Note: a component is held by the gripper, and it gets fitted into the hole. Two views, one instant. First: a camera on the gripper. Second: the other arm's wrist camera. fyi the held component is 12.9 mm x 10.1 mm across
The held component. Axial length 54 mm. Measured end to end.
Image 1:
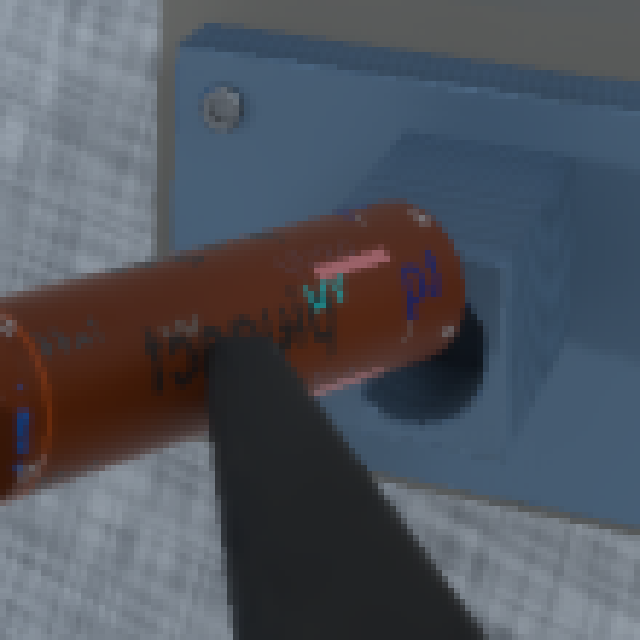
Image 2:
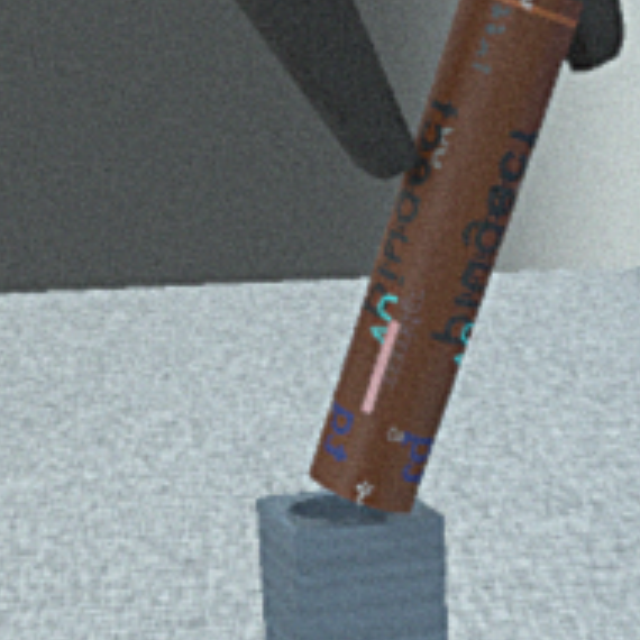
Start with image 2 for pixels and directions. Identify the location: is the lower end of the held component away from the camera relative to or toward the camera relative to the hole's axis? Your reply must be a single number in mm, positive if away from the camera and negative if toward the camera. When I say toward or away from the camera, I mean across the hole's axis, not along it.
-6
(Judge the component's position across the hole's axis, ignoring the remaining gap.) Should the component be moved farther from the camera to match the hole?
Yes
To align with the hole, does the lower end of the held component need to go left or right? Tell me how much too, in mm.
Left, 2 mm
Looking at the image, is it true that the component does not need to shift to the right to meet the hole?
Yes
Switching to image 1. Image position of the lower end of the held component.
(401, 279)
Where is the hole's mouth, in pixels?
(409, 345)
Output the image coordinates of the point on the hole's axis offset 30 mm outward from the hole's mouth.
(306, 498)
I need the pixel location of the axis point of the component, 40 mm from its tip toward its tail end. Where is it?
(95, 370)
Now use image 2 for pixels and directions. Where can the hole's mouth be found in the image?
(348, 504)
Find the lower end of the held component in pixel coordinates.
(364, 491)
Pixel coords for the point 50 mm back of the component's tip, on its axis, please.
(518, 25)
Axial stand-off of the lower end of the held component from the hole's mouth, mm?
3 mm
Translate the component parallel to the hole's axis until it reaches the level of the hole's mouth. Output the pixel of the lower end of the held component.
(366, 517)
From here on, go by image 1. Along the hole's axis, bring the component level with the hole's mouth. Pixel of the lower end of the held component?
(410, 267)
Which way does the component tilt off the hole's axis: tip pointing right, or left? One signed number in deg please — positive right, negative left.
19
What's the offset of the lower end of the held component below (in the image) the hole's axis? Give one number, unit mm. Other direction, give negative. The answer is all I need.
-7
